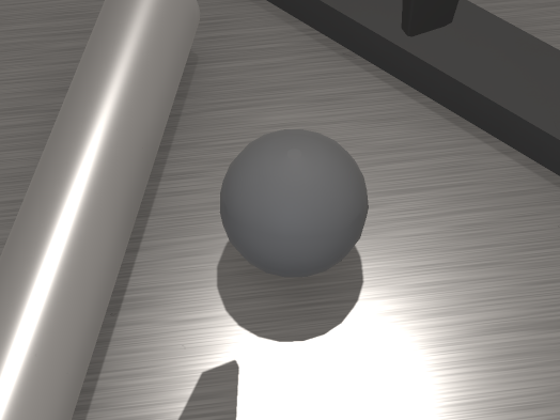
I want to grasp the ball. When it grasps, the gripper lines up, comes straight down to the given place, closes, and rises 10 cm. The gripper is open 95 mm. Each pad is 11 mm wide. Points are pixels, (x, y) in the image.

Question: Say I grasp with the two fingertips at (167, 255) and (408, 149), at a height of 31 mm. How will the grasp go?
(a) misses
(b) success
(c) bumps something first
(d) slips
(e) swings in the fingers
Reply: b
